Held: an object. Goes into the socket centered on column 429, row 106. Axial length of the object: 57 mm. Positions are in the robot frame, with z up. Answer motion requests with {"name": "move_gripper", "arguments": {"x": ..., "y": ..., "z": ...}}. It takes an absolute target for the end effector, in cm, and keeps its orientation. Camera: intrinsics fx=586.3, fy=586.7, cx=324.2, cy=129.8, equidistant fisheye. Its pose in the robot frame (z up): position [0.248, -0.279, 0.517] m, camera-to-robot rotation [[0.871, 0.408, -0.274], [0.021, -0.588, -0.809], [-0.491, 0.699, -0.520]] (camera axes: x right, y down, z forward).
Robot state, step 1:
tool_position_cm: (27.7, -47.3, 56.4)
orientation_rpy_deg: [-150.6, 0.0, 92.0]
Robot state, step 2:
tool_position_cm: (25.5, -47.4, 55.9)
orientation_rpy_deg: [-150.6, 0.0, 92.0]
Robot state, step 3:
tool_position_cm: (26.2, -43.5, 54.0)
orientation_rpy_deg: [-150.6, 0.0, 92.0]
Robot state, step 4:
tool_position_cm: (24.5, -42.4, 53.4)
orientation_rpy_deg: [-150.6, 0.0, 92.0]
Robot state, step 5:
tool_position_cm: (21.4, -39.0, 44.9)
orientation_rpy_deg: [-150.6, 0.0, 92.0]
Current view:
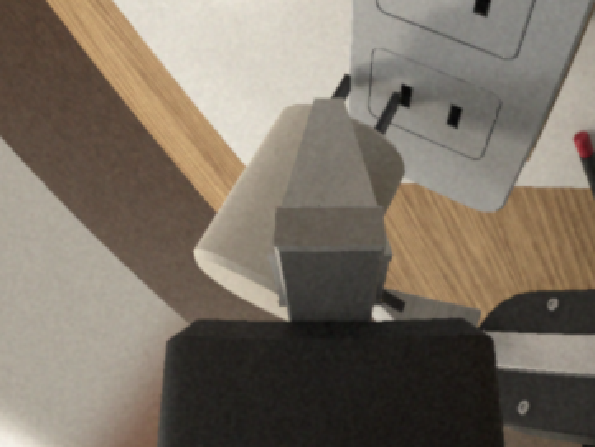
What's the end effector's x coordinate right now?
21.4 cm
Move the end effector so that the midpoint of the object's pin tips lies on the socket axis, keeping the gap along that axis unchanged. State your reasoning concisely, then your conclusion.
Now at (21.4, -39.0, 44.9)
Move by (1.5, 0.2, 0.0)
x: 21.4 + 1.5 = 22.9
y: -39.0 + 0.2 = -38.8
z: 44.9 + 0.0 = 44.9
So: {"name": "move_gripper", "arguments": {"x": 22.9, "y": -38.8, "z": 44.9}}
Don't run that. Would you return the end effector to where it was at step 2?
{"name": "move_gripper", "arguments": {"x": 25.5, "y": -47.4, "z": 55.9}}
